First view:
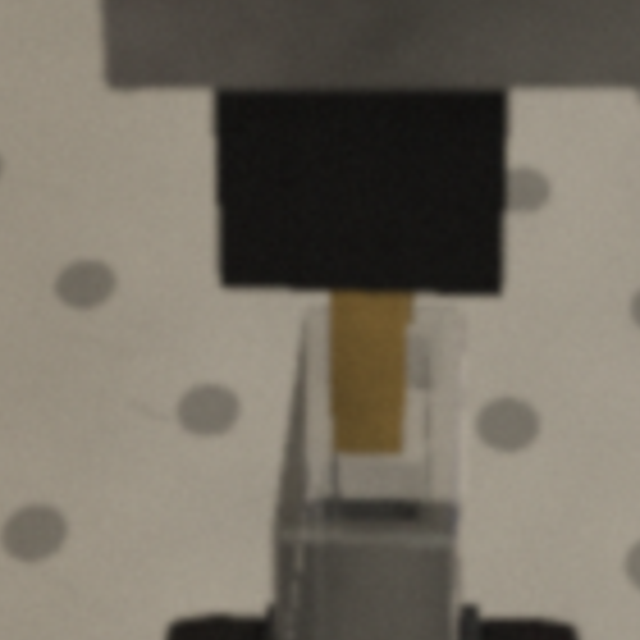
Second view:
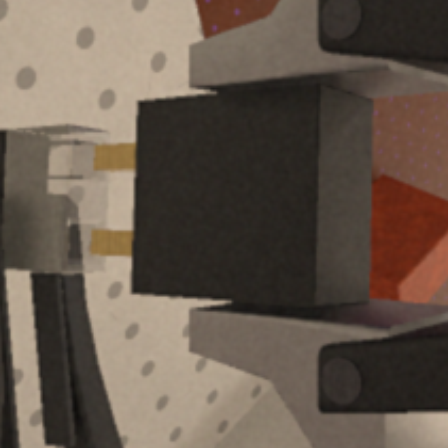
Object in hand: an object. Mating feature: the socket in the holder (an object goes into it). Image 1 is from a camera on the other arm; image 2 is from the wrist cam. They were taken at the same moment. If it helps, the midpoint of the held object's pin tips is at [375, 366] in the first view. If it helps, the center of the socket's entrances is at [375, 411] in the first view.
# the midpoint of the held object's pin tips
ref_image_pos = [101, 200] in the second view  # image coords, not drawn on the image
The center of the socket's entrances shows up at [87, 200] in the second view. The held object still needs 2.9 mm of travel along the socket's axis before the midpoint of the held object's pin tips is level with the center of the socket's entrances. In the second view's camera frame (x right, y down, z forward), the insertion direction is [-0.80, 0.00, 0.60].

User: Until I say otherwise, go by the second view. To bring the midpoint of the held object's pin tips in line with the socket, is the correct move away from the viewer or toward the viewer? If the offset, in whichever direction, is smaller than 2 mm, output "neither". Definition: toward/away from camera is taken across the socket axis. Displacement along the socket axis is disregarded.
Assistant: neither

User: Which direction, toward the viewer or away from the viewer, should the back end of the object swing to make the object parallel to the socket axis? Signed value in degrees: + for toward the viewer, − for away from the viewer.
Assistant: 0

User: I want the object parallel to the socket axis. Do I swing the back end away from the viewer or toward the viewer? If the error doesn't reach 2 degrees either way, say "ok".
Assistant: ok

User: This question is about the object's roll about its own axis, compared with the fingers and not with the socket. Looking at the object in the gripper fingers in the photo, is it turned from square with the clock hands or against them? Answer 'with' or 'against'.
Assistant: with

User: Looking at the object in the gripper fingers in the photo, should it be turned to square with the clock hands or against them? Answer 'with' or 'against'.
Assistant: against

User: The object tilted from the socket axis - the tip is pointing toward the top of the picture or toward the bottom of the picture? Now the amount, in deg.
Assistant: 0 degrees
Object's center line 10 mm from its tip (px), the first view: [375, 201]
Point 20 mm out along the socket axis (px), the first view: [375, 76]
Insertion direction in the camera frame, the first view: [0.00, 0.89, 0.46]
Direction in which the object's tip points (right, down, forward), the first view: [0.00, 0.89, 0.46]
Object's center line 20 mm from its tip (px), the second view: [210, 199]
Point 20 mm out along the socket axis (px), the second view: [193, 199]
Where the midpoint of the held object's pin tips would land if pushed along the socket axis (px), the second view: [87, 200]
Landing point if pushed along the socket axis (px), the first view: [375, 412]
